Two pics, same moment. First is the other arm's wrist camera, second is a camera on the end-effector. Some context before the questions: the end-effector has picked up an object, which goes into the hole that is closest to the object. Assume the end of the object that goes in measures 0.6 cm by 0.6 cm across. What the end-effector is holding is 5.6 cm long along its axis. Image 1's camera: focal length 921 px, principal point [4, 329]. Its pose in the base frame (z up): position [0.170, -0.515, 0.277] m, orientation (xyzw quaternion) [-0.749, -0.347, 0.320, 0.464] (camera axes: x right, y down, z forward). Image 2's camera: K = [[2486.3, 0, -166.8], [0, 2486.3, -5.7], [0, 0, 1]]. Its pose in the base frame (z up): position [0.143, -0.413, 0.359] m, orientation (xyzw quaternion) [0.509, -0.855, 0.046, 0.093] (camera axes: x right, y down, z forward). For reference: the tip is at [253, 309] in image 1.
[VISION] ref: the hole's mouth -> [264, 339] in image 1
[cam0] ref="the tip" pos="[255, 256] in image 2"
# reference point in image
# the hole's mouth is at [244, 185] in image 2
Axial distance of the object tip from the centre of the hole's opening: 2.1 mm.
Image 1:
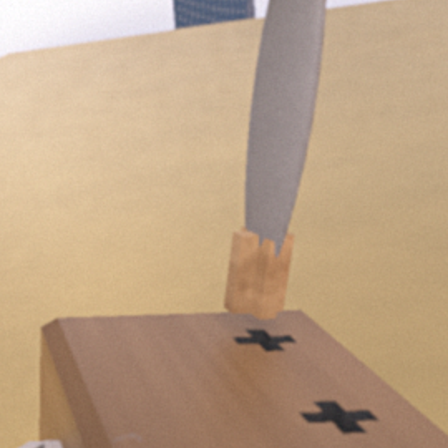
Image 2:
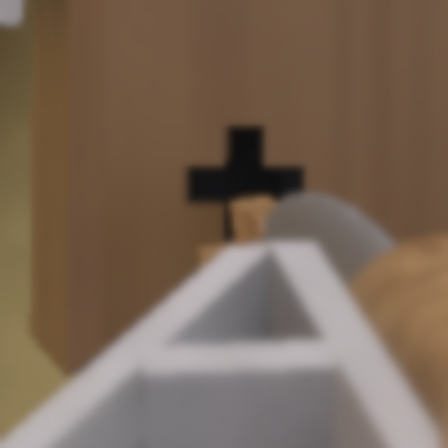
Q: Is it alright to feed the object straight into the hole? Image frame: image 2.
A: No. Swing the object's rear end 2 degrees right, pivoting on its tip. Twist it 9 degrees clockwise, as seen from its rear end. Shift the object 0.003 m up in the image. Then slide it straight in.
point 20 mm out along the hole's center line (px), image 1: [285, 143]
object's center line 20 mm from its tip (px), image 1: [280, 117]
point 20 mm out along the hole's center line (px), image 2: [342, 227]
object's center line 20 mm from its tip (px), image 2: [340, 314]
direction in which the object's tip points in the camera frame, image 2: [-0.01, -0.02, 1.00]
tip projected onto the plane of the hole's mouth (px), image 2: [247, 251]
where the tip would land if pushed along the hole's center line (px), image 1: [251, 328]
